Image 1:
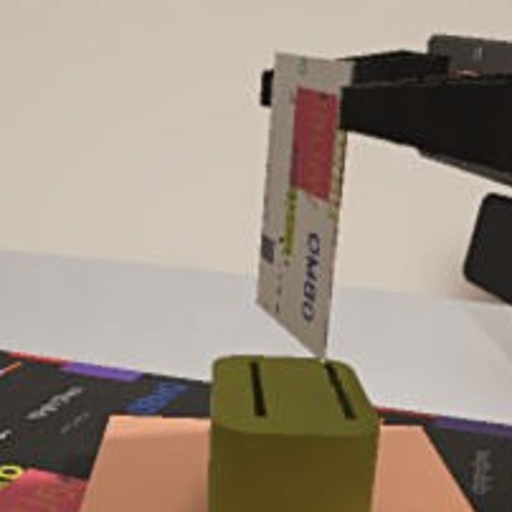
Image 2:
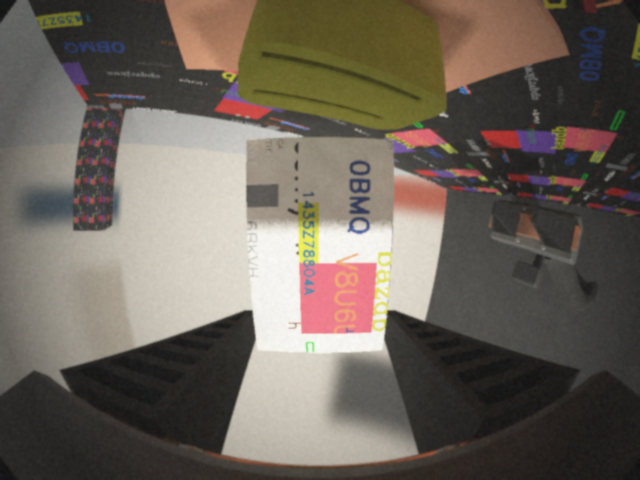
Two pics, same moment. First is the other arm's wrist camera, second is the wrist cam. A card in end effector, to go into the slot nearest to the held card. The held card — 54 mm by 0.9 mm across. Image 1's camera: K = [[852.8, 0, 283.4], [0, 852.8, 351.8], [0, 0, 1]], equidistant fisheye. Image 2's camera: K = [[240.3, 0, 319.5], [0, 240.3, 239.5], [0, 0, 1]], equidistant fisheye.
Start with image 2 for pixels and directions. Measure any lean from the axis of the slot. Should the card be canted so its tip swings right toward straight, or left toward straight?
Right
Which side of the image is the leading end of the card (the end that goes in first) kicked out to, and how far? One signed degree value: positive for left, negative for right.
5°
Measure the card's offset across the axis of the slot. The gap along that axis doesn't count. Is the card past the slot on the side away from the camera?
No
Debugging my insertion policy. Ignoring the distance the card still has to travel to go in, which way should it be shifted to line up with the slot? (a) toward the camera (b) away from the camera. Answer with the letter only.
b
